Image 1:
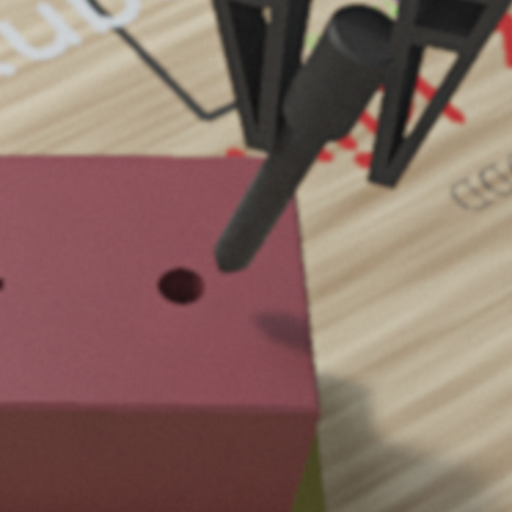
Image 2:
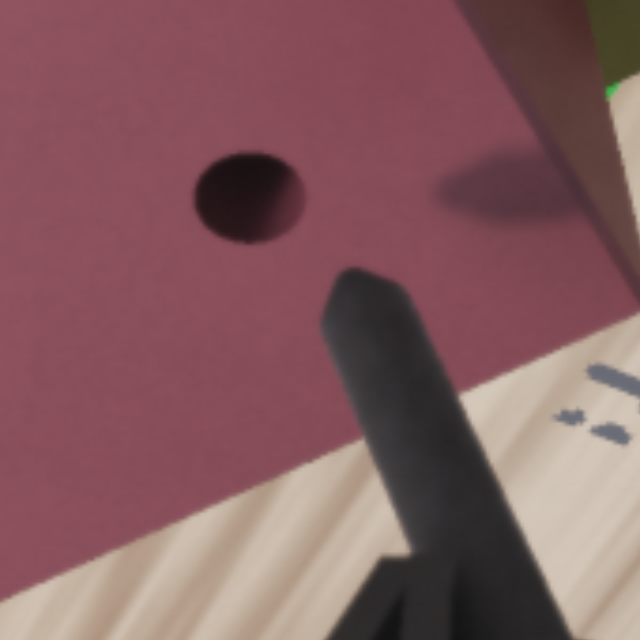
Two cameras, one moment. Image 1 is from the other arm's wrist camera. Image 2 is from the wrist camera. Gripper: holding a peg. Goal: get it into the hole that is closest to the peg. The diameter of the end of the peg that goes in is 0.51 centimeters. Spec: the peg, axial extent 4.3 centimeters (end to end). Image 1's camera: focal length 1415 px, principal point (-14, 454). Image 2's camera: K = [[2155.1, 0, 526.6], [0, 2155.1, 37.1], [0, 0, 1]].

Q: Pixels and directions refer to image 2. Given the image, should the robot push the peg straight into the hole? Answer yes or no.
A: No. Swing the peg's tail end 14° left, pivoting on its tip. Move the peg 5.5 mm left. Then slide it straight in.
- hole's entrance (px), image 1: (181, 286)
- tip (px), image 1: (224, 267)
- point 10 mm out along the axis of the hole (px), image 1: (188, 235)
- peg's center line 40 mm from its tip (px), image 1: (355, 52)
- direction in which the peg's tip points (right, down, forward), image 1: [-0.17, 0.42, 0.89]
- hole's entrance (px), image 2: (250, 198)
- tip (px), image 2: (351, 283)
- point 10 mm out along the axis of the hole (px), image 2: (247, 309)
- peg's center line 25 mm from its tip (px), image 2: (499, 616)
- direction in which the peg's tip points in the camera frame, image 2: [-0.33, -0.49, 0.81]
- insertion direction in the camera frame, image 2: [-0.09, -0.51, 0.85]
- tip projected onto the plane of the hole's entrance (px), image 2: (348, 202)
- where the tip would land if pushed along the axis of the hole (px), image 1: (218, 304)
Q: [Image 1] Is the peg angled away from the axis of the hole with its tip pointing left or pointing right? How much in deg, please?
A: left, 13°
